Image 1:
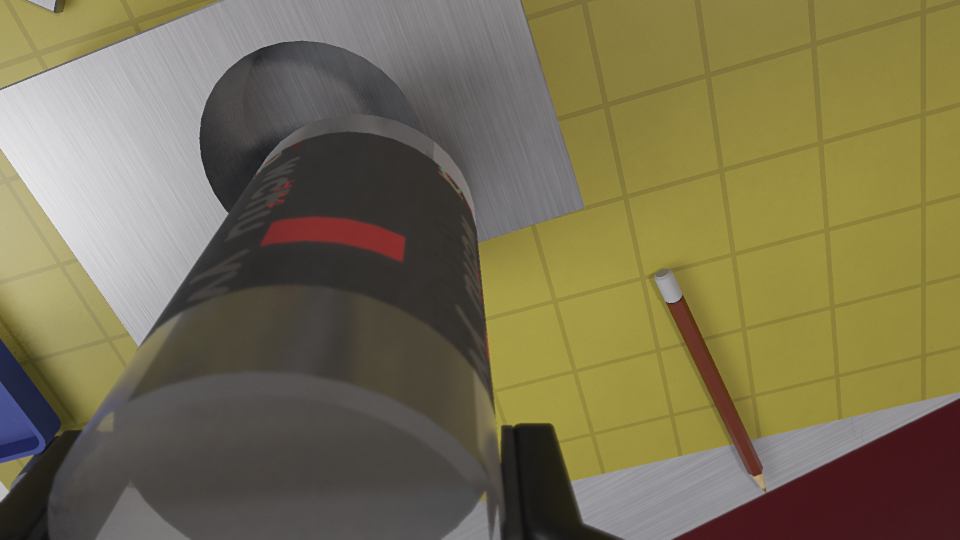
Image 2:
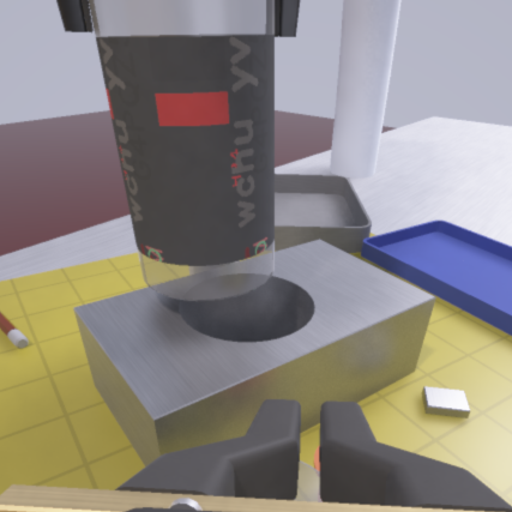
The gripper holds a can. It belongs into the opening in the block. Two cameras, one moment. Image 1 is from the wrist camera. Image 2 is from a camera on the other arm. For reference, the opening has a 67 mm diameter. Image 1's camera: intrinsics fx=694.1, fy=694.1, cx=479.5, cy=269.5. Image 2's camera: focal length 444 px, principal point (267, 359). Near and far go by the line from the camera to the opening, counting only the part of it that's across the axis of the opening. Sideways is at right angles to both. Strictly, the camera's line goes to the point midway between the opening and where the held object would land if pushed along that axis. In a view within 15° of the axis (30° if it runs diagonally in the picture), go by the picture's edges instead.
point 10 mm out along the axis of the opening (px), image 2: (247, 285)
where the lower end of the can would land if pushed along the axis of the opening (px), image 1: (369, 206)
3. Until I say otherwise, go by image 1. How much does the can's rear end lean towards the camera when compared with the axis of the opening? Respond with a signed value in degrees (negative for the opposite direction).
0
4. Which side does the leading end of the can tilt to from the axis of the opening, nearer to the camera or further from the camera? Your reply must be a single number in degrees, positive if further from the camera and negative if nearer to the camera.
0
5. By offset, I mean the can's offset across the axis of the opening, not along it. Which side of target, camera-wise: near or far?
Far.
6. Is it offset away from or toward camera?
Away
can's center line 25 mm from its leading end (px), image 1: (355, 260)
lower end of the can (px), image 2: (209, 271)
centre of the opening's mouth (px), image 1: (314, 157)
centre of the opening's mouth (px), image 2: (247, 303)
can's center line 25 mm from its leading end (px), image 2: (204, 221)
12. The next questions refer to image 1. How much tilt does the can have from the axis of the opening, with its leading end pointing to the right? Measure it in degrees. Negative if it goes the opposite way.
-2
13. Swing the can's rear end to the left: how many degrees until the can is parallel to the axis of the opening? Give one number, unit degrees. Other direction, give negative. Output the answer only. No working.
2
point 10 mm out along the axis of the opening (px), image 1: (307, 168)
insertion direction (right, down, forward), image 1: [-0.02, -0.46, 0.89]
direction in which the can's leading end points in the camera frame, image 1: [-0.05, -0.47, 0.88]
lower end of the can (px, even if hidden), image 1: (364, 221)
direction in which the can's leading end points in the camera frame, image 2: [0.01, 0.80, 0.60]
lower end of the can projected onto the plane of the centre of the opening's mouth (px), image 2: (210, 292)
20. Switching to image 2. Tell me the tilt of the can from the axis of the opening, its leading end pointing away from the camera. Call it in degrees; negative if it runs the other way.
-1
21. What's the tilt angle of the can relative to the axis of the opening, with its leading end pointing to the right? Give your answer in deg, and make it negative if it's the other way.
2
